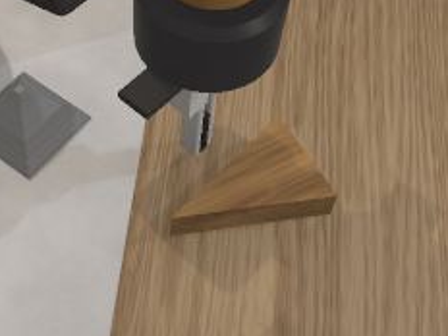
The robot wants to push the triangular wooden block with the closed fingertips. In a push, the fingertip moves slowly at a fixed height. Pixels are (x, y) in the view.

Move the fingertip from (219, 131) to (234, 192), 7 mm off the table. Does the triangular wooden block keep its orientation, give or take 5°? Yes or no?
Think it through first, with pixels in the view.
In the view, it goes mostly down.
The center of mass is at (261, 184). Projected to the push's height, it's at (260, 188).
The push's line passes left of the center of mass.
Pushing down, left of the center of mass, turns it counterclockwise.
Answer: No
